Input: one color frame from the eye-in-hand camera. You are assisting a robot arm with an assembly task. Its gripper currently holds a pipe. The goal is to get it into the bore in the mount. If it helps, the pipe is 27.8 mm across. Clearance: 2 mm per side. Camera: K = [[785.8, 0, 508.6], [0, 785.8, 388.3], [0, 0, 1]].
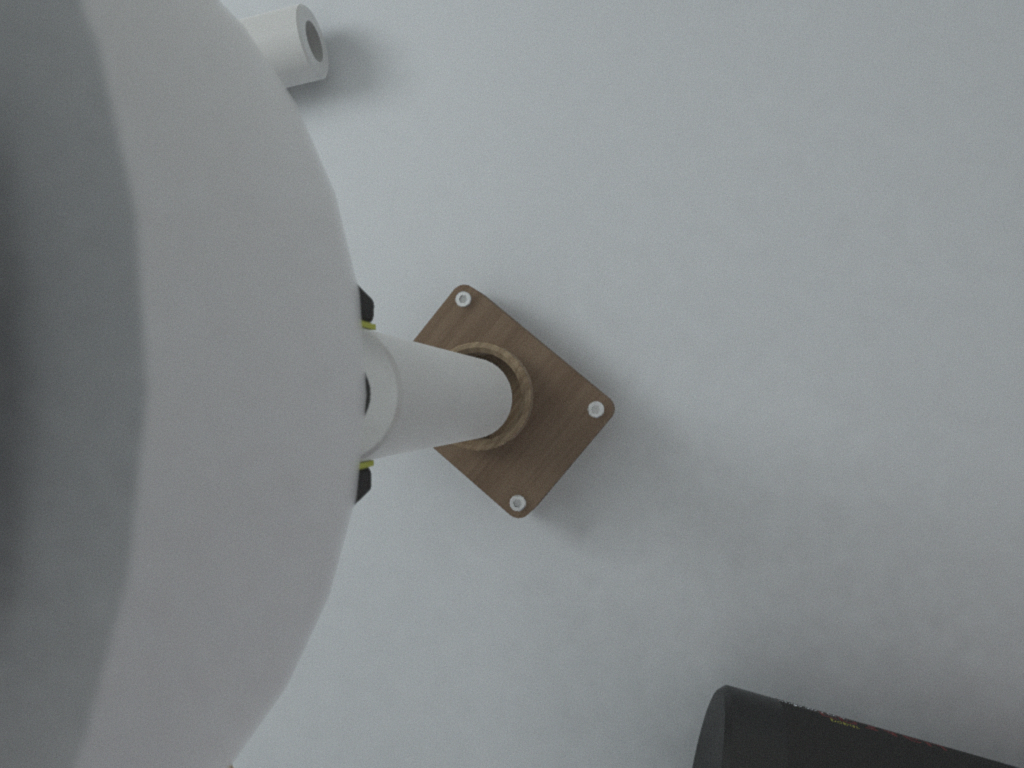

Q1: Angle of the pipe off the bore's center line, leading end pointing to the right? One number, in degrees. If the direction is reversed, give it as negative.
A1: 0
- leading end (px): [472, 398]
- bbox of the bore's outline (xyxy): [433, 352, 520, 440]
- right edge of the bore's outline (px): [520, 396]
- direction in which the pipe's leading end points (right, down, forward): [0.18, 0.02, 0.98]
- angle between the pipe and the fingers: 0°
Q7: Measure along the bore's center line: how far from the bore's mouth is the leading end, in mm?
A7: Hard to tell from nearly end-on: probably 1 to 30 mm. A look from the side would settle it.
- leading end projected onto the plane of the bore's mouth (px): [478, 398]
